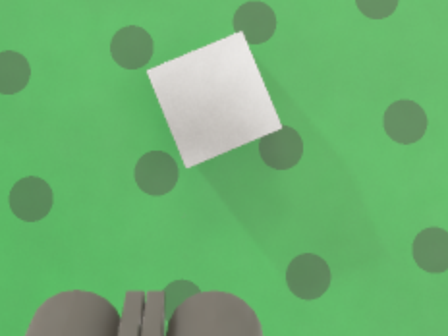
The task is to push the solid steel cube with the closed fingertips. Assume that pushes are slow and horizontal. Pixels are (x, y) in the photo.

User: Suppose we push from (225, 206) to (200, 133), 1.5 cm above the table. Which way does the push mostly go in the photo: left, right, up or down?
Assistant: up

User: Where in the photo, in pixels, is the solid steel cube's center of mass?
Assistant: (213, 96)

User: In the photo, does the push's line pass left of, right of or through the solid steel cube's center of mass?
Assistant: Left of it

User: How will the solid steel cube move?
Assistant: It slides, and turns clockwise by about 25° (seen from above).
